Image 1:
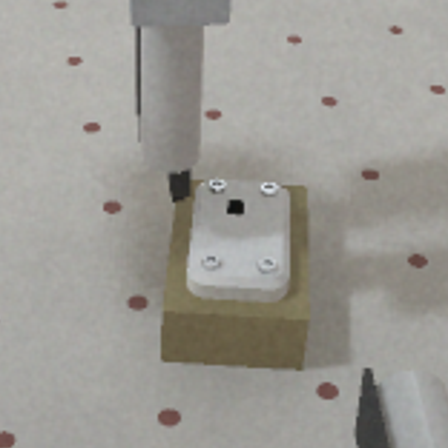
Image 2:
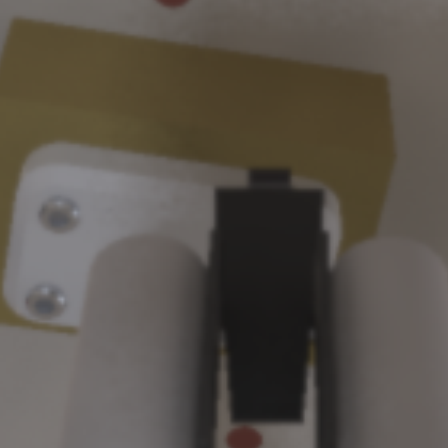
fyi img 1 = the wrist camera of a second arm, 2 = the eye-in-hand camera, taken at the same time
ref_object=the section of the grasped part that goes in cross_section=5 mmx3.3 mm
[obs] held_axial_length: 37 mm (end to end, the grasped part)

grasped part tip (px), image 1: (178, 195)
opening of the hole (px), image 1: (235, 207)
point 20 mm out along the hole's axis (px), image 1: (239, 144)
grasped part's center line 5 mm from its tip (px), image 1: (178, 180)
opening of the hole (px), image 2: (230, 270)
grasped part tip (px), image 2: (269, 178)
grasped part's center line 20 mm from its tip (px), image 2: (268, 295)
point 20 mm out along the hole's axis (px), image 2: (224, 390)
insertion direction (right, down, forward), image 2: [-0.02, -0.41, 0.91]
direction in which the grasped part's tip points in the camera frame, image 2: [-0.02, -0.42, 0.91]
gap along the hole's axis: 1 mm
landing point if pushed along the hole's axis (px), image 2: (269, 175)
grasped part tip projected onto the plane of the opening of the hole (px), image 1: (177, 198)

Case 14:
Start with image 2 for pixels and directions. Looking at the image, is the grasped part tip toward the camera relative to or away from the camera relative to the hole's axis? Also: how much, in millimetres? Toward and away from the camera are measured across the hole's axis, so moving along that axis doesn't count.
toward, 14 mm

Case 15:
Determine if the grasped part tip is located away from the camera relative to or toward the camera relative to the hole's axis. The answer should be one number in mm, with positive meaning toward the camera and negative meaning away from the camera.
+14

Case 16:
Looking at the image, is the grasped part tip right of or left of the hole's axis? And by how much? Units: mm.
right, 4 mm

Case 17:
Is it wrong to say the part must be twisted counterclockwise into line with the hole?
Yes

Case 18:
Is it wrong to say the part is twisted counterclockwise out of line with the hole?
No

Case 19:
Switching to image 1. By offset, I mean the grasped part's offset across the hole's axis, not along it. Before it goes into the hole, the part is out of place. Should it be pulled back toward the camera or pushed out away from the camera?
Pulled back

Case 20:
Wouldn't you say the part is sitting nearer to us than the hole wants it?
No
